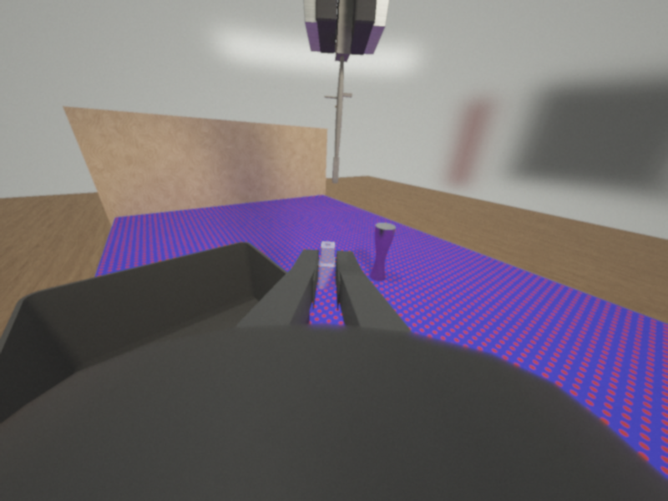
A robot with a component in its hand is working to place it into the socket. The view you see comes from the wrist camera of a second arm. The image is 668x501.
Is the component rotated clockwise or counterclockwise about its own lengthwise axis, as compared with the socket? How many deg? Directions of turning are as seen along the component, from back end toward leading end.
Hard to tell from this view: somewhere between 40° clockwise and 19° counterclockwise. A closer look or another angle would help.
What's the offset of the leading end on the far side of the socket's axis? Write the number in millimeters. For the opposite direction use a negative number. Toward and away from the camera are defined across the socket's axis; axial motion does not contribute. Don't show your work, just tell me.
-0.1
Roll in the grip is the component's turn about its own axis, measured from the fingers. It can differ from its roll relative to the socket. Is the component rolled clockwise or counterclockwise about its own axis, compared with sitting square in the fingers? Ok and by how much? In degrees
Can't tell exactly from this view: probably between 26° clockwise and 32° counterclockwise. A closer look or another angle would help.
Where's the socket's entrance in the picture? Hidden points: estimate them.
(328, 244)
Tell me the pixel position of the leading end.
(334, 183)
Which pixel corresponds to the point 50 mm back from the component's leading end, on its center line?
(343, 41)
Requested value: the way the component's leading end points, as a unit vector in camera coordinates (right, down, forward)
[-0.06, 0.92, 0.39]
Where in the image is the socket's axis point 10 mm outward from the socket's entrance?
(328, 225)
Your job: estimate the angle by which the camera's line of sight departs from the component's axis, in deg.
84°
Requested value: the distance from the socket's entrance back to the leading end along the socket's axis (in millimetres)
29.9 mm
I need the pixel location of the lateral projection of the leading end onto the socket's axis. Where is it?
(330, 182)
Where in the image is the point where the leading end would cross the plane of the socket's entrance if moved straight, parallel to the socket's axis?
(332, 244)
